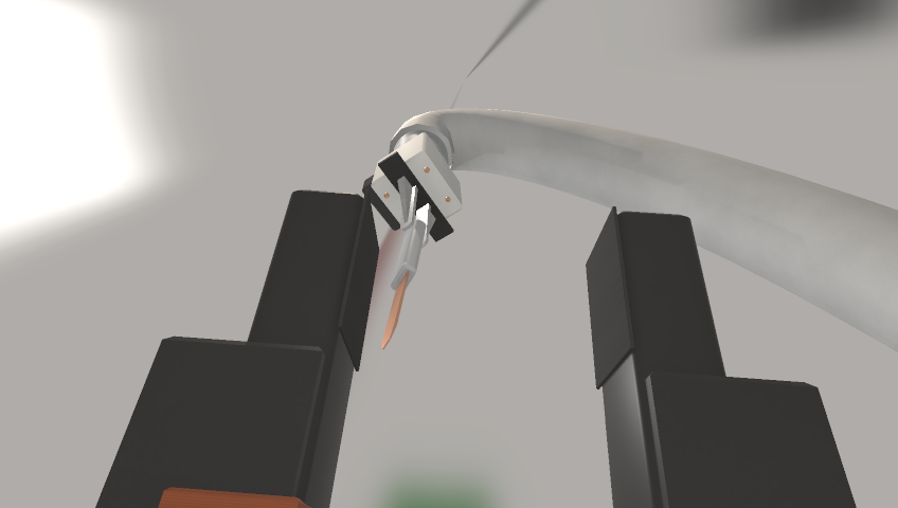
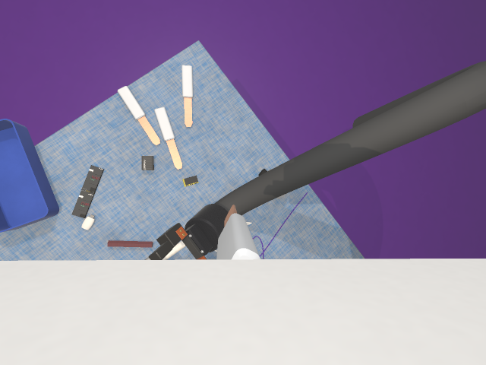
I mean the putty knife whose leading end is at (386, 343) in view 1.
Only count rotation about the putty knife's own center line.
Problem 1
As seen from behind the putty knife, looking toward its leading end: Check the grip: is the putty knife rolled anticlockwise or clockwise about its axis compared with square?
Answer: Clockwise
